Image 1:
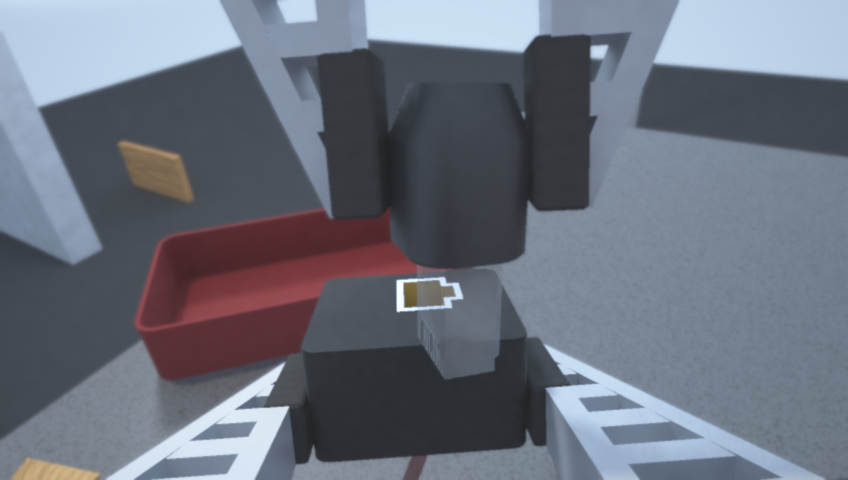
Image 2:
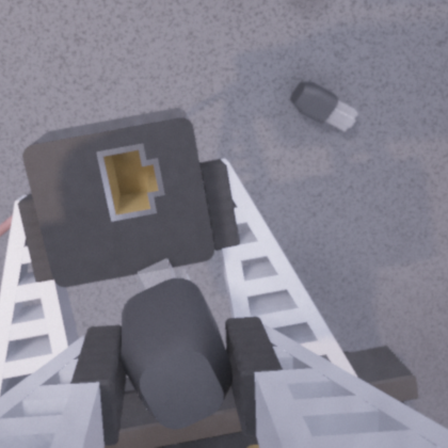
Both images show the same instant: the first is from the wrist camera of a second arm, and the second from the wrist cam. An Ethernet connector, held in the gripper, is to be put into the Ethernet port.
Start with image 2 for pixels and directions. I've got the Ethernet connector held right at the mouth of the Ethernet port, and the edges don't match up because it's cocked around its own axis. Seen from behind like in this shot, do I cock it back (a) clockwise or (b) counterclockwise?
a
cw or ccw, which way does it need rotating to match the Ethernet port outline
cw
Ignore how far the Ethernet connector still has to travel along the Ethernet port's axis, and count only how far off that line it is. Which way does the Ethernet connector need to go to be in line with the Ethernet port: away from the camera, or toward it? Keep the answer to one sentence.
It needs to go toward the camera.
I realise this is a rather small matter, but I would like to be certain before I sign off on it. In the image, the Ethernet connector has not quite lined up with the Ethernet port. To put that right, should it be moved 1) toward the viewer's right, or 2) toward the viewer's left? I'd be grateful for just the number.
2
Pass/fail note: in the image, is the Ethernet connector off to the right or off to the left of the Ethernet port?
Off to the right
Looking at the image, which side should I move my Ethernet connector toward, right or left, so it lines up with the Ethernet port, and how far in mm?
Left, 8.2 mm
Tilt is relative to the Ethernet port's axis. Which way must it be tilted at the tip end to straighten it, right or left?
right
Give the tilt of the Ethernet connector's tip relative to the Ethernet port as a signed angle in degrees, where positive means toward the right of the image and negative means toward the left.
-3°
